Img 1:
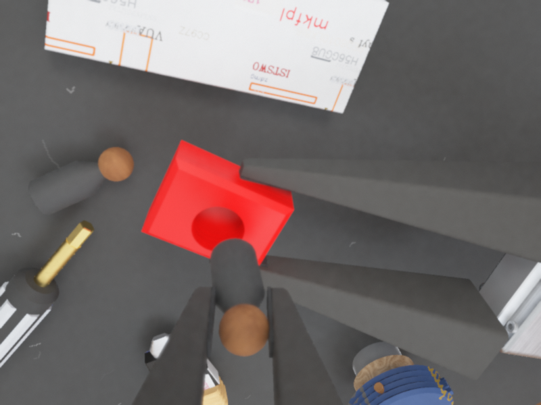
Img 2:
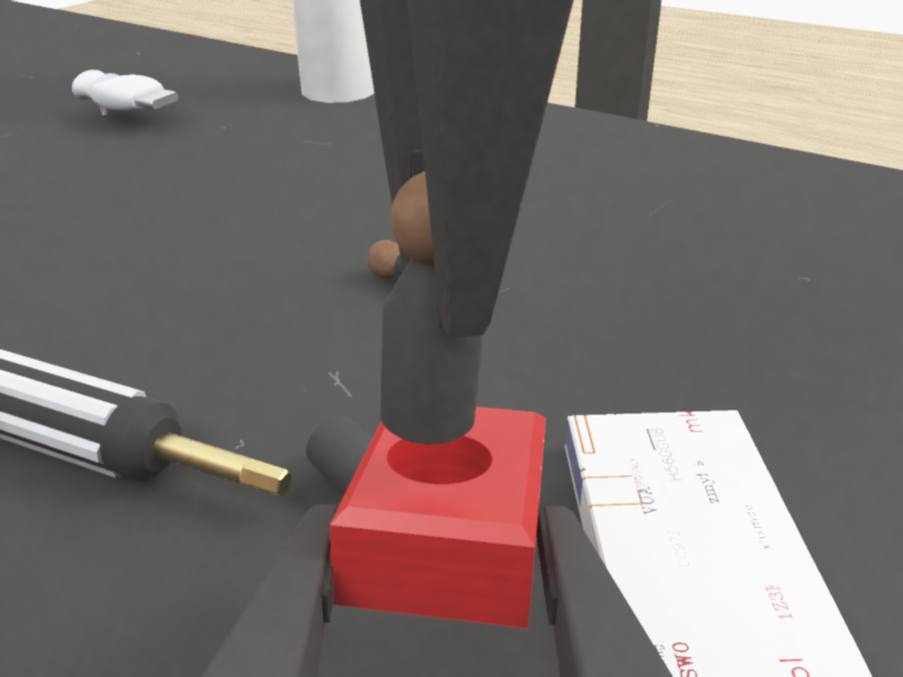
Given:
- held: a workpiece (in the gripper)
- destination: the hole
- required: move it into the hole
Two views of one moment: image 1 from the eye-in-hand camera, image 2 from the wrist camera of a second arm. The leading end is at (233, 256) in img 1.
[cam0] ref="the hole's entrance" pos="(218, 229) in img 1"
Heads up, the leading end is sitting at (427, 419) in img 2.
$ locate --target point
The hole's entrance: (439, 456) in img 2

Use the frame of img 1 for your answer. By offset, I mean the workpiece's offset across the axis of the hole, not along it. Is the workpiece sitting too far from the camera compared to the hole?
Yes
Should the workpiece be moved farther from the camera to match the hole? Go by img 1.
No
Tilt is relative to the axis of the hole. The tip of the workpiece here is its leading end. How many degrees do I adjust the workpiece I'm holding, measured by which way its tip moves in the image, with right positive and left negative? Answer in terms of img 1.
7°
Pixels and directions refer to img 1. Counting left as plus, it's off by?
-5.4 mm
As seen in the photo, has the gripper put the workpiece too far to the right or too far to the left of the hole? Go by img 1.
It has put it too far to the right.
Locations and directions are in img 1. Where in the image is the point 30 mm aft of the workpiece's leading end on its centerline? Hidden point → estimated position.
(243, 325)
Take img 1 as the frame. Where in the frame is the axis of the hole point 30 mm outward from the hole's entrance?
(211, 289)
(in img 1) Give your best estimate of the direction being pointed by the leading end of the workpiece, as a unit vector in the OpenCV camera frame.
[-0.15, -0.49, 0.86]
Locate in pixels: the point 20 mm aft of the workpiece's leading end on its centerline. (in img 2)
(434, 298)
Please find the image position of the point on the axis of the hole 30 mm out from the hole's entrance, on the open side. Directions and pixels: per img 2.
(444, 278)
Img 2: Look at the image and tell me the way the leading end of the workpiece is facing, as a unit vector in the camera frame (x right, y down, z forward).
[-0.06, 0.88, 0.46]
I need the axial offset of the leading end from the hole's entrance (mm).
9.7 mm
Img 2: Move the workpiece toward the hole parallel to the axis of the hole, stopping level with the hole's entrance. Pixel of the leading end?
(426, 475)
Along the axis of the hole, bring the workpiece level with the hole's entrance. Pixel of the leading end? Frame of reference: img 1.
(234, 239)
